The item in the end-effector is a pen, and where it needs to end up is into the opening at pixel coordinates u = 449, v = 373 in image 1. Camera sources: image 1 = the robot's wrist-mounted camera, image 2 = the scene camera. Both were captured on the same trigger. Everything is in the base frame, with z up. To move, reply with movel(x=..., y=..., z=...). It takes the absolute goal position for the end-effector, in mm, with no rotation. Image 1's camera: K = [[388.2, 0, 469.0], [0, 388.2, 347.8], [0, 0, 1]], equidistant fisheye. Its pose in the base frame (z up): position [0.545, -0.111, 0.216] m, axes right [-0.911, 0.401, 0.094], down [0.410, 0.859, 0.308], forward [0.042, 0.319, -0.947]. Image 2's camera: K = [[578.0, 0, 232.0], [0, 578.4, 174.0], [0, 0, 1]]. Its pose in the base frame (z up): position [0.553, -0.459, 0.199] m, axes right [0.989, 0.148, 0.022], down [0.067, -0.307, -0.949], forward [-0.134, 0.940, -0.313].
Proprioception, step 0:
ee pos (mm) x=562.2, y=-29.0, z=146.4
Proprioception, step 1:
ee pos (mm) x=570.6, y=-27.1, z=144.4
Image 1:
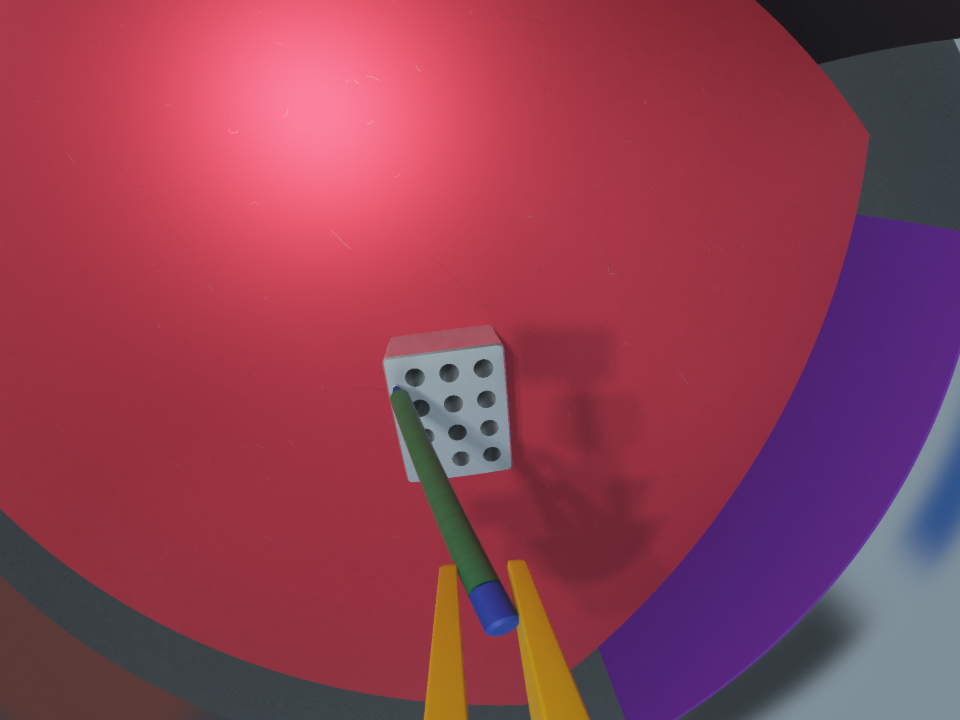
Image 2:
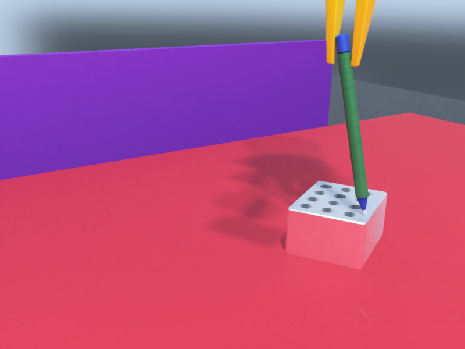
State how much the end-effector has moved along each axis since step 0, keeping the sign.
x=8.4, y=1.9, z=-2.0

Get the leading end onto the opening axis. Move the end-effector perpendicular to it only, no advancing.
movel(x=543.5, y=-20.7, z=144.4)

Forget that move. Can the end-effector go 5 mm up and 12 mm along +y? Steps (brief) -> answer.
Now at x=570.6, y=-27.1, z=144.4
Move by x=0.0, y=12.0, z=5.0
x: 570.6 + 0.0 = 570.6
y: -27.1 + 12.0 = -15.1
z: 144.4 + 5.0 = 149.4
=> movel(x=570.6, y=-15.1, z=149.4)
